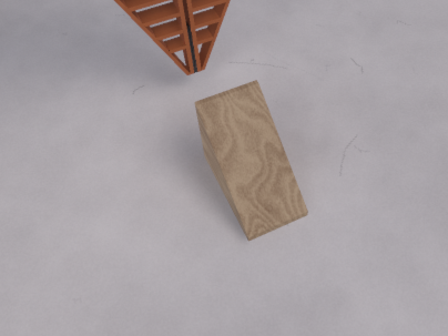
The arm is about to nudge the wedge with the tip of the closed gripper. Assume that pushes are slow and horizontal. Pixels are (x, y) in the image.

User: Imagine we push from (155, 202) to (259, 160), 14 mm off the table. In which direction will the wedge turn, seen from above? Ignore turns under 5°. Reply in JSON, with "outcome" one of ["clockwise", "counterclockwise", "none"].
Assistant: {"outcome": "counterclockwise"}
